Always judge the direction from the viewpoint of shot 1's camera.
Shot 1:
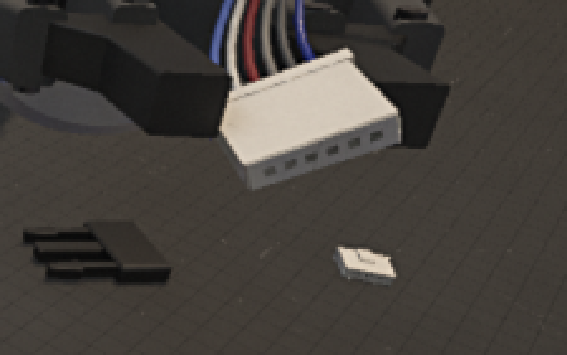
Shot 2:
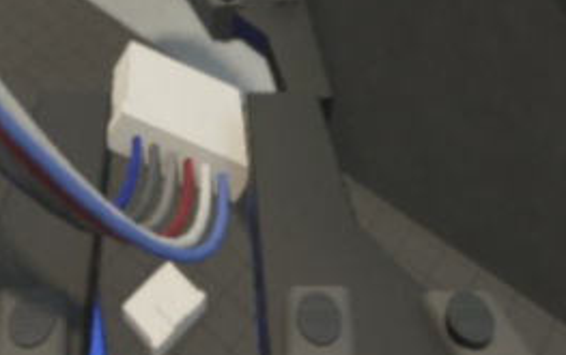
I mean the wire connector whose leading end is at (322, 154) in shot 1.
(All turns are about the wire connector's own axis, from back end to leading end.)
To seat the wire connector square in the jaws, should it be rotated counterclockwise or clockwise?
clockwise
